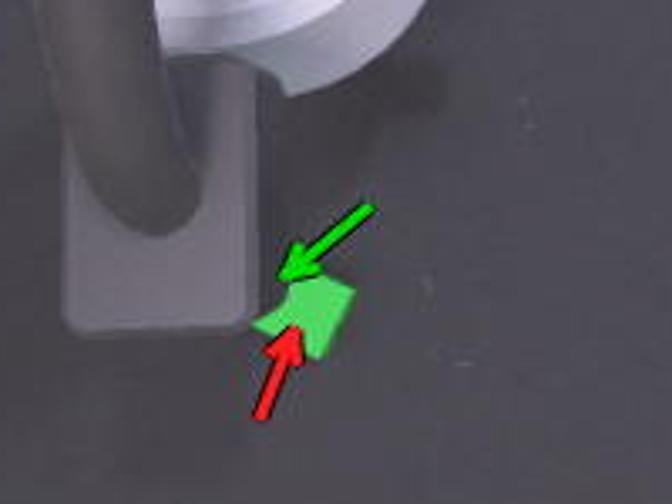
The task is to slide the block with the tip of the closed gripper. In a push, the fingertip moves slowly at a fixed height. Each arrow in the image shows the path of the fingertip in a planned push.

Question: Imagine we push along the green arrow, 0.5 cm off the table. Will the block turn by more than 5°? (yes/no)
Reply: yes
